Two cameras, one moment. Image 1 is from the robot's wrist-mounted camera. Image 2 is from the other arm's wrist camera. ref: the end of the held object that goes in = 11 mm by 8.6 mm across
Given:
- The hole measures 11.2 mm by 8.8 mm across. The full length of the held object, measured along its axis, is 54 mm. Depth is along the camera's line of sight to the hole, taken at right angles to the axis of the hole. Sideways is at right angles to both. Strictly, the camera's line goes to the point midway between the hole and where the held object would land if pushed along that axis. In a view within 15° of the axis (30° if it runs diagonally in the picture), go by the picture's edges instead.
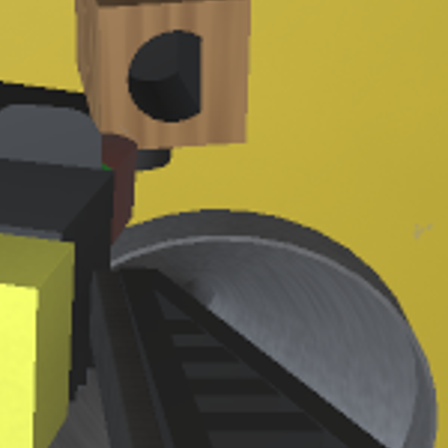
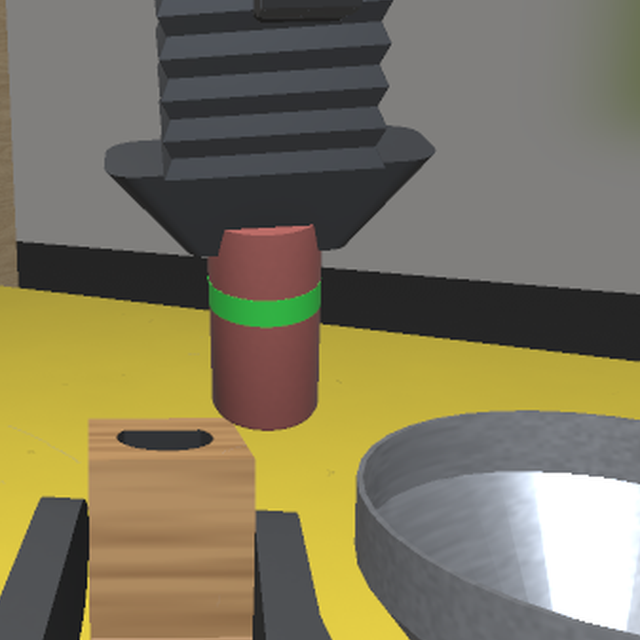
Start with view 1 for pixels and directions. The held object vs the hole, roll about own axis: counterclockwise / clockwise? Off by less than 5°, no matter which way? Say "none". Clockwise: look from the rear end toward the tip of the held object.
none
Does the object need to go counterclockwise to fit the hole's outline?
Yes
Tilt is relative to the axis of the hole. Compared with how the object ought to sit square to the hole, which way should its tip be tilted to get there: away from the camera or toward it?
Toward it
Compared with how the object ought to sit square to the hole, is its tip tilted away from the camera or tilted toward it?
Away from the camera
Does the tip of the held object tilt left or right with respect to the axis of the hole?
right
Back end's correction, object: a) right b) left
a
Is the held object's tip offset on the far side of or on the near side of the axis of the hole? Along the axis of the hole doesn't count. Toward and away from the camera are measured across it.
far side
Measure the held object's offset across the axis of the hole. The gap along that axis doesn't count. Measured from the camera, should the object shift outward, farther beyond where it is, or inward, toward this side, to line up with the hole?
Inward
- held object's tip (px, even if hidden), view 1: (110, 176)
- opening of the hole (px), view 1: (174, 77)
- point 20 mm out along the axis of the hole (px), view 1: (203, 129)
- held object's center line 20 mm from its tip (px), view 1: (63, 230)
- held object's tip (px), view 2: (264, 402)
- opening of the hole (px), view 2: (164, 437)
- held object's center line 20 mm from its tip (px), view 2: (264, 227)
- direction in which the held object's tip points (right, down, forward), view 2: [0.08, 0.91, 0.40]
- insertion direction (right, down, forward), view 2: [0.01, 1.00, 0.07]
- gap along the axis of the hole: 6.0 mm
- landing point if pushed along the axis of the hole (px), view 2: (264, 457)
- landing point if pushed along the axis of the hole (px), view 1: (105, 159)
